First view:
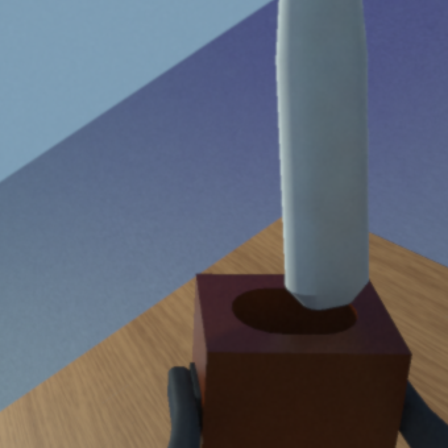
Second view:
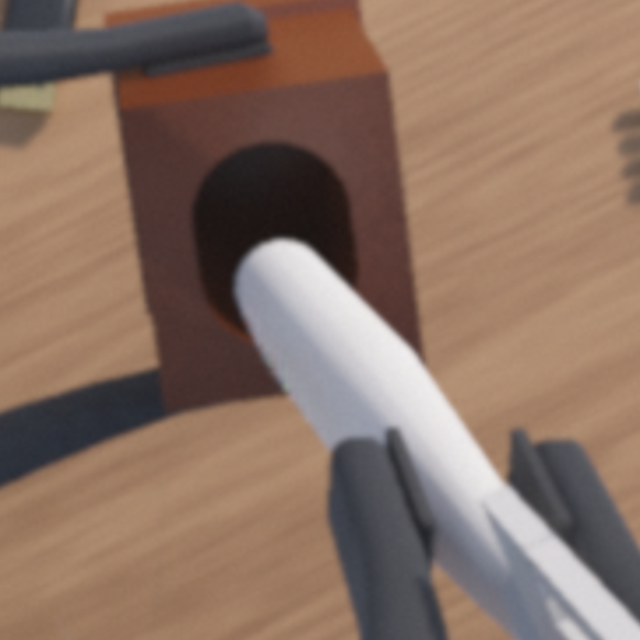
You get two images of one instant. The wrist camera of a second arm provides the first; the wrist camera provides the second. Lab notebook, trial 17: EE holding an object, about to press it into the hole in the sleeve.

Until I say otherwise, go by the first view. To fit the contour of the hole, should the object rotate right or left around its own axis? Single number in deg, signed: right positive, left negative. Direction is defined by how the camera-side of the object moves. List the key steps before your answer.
Across its leading end, its midline runs from (304, 305) to (350, 296)
Matched to the hole, that would run from (302, 303) to (352, 299)
So it's rolled about 15° right
So: -15

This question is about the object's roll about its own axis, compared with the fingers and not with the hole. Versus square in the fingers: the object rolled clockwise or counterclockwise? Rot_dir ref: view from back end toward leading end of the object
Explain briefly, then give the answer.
Across its leading end, its midline runs from (304, 305) to (350, 296)
Square in the fingers, that would run from (302, 301) to (353, 300)
So it's rolled about 25° counterclockwise
So: counterclockwise

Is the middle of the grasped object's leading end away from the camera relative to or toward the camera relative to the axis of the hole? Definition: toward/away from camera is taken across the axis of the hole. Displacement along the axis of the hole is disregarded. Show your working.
The first view: leading end at (327, 301), hole at (293, 310)
The second view: leading end at (285, 303), hole at (275, 244)
Let g be the gap along the axis, d the offset away from the first view's camera, and s the offset to the right in the first view
s ≈ 6.1 mm
In the first view it looks 2.5 mm out along the axis: 0.87 g + 0.49 d - 0.01 s = 2.5
In the second view it looks -0.6 mm across the axis (right is positive): 0.93 d - 0.36 s = -0.6
Solving: g = 2.0 mm, d = 1.7 mm
So: away

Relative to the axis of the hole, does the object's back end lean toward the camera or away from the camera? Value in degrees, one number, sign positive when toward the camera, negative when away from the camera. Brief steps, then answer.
If it were straight, the object would be seen about 61° from end-on
It's seen about 66° from end-on
Its back end leans 66 - 61 = 5° away from the camera, so its leading end points toward the camera
So: -5

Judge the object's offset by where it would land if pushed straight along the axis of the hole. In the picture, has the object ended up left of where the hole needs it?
No

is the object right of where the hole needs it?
yes

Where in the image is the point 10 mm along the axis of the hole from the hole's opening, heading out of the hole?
(298, 264)

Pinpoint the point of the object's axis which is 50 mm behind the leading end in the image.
(321, 38)

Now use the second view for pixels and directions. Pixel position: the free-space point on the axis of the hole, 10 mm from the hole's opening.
(282, 273)

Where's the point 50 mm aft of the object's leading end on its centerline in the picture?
(389, 427)

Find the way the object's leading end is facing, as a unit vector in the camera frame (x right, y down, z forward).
[-0.09, -0.09, 0.99]

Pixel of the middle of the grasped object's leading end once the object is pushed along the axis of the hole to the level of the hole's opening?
(284, 297)

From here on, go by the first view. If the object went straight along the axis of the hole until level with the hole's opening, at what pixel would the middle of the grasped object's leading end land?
(326, 309)
